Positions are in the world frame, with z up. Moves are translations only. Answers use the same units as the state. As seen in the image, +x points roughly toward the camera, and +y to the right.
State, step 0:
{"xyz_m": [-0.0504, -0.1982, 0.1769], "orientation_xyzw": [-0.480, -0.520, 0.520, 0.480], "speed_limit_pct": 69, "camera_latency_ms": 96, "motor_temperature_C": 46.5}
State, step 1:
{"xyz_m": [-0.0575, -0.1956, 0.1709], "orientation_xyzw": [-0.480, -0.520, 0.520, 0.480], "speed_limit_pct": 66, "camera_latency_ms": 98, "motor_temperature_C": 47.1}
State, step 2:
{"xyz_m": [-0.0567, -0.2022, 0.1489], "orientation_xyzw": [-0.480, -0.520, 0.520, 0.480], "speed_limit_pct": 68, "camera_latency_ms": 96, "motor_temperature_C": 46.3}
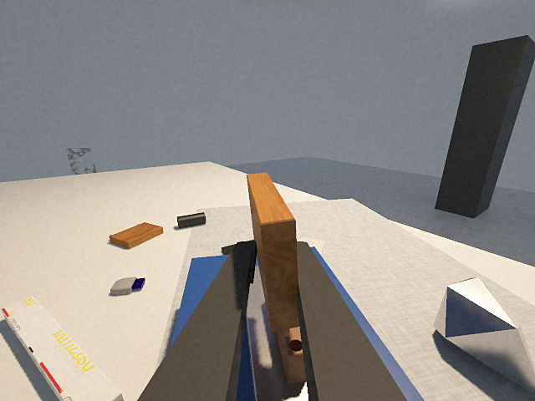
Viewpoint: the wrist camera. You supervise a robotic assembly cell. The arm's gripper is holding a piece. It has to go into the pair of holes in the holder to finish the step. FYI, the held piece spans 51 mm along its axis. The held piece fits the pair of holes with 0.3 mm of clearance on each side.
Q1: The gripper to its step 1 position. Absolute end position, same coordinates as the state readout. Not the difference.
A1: [-0.0575, -0.1956, 0.1709]
